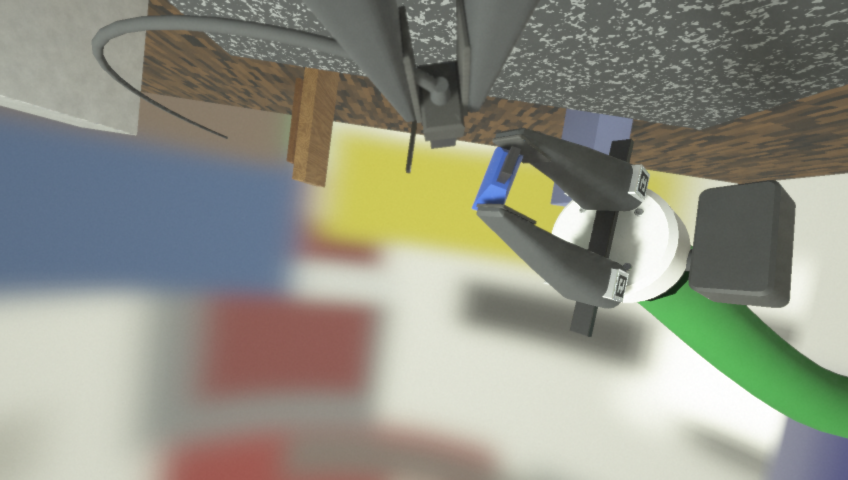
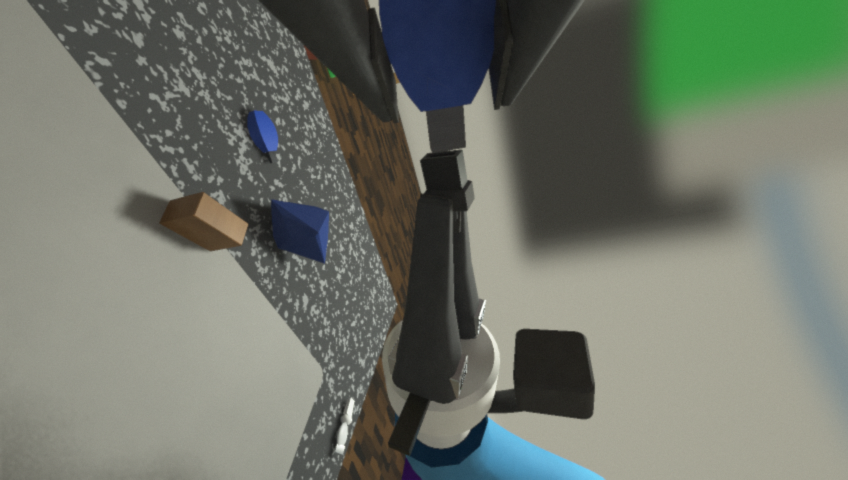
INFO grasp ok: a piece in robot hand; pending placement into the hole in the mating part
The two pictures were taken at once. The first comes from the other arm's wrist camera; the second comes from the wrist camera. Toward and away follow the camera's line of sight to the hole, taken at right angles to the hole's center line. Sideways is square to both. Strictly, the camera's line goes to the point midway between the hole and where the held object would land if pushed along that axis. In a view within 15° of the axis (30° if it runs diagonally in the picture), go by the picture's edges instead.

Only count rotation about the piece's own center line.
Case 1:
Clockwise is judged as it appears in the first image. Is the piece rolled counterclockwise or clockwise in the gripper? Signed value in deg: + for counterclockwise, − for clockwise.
-7
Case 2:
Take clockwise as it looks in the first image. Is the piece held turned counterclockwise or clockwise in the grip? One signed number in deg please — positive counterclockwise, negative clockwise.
-7
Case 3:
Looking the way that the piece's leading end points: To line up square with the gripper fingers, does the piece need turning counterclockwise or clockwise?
clockwise
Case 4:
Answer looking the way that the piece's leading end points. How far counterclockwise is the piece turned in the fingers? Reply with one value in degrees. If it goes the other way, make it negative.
+7
